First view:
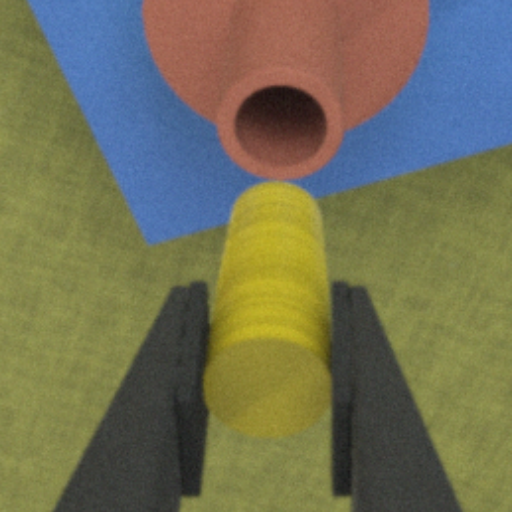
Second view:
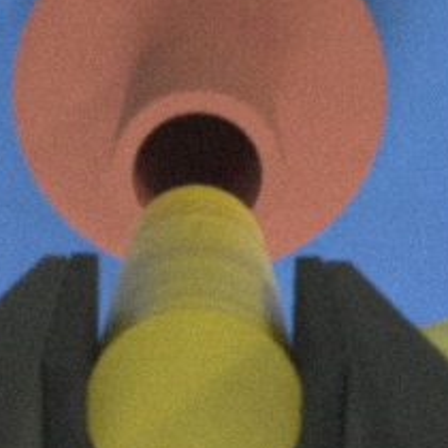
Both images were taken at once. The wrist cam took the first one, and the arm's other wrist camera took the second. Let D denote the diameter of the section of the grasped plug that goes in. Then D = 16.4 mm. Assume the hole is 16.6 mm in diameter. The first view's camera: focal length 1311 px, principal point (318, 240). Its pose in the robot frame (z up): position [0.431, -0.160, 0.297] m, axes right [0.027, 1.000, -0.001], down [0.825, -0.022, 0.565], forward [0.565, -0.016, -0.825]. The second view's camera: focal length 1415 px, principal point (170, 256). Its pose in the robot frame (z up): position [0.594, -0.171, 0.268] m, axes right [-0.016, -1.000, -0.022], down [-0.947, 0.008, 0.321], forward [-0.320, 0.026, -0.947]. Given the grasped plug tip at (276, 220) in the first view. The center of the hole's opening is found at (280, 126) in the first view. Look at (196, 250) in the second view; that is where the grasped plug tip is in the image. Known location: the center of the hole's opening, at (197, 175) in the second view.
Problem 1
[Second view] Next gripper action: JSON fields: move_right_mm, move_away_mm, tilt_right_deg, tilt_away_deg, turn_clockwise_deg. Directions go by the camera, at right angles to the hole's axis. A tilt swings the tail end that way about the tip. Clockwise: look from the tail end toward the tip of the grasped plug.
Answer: {"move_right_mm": 0.0, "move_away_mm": 0.0, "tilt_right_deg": 0, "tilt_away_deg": 0, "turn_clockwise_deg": 0}

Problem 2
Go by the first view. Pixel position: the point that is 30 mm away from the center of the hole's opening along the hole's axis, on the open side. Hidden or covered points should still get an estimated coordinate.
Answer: (276, 221)

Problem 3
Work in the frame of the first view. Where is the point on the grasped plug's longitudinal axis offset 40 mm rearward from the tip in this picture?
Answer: (267, 386)

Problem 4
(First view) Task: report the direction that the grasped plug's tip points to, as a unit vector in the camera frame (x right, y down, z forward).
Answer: [0.00, -0.57, 0.83]

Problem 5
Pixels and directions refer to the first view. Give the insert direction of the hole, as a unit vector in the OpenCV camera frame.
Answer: [0.00, -0.57, 0.83]

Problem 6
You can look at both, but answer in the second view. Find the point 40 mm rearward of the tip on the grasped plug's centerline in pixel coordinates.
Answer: (194, 407)

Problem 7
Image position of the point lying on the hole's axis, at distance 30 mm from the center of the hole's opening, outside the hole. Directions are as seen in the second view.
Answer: (196, 250)

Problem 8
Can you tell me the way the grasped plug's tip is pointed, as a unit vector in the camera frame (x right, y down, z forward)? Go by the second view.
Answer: [0.02, -0.32, 0.95]

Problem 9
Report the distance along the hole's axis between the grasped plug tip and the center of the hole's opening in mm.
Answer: 30 mm

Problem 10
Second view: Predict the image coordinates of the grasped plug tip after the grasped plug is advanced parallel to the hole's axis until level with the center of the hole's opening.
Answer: (197, 175)

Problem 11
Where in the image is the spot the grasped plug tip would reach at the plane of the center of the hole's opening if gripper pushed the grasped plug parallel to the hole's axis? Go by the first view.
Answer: (280, 126)
